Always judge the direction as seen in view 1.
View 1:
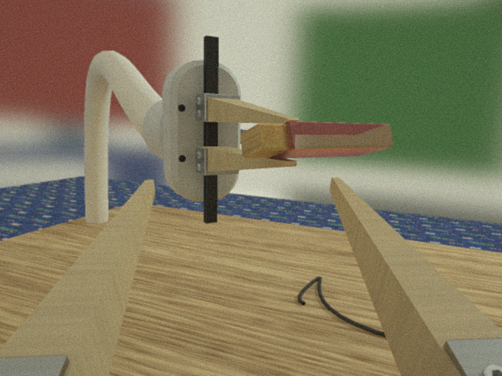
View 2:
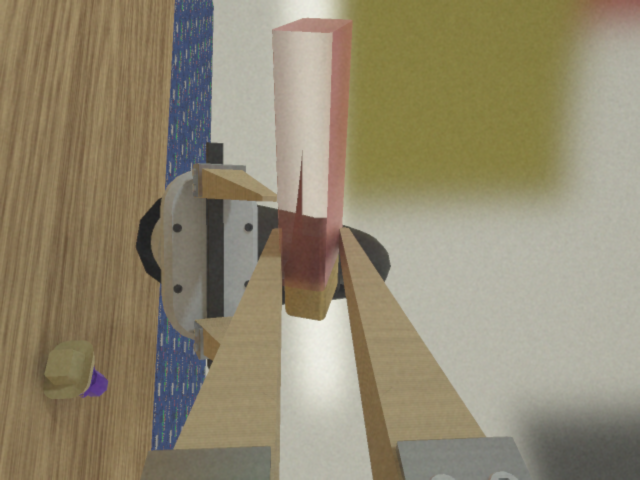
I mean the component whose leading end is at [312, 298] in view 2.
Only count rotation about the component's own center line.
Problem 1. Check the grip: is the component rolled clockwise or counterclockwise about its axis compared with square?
Counterclockwise
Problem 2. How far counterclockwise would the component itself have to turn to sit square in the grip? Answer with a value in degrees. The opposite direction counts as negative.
-17
